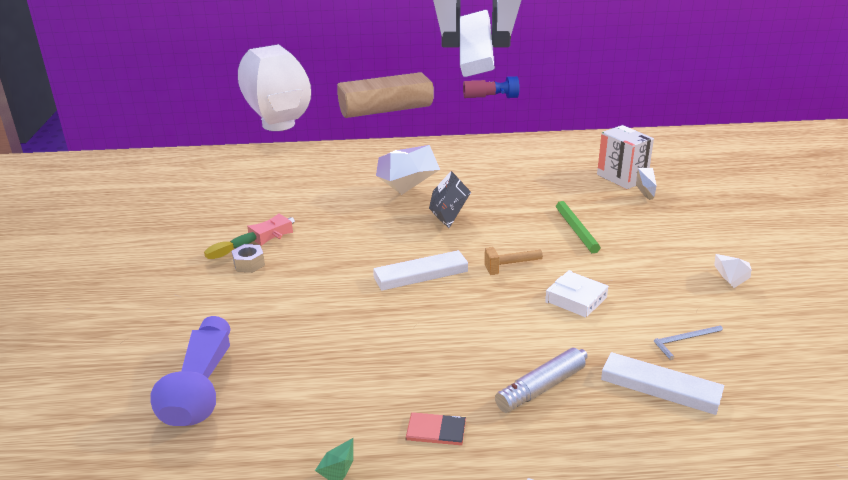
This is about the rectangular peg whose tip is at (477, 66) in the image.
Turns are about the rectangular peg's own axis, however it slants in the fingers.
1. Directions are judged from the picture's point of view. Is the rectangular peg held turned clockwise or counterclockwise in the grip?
counterclockwise

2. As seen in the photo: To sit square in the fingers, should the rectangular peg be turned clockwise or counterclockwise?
clockwise

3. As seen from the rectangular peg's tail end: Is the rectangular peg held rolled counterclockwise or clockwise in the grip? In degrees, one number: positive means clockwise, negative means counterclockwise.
15

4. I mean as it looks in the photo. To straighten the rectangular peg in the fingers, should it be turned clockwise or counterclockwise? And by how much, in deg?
clockwise, 15 deg

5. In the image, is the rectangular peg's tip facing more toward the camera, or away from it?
toward
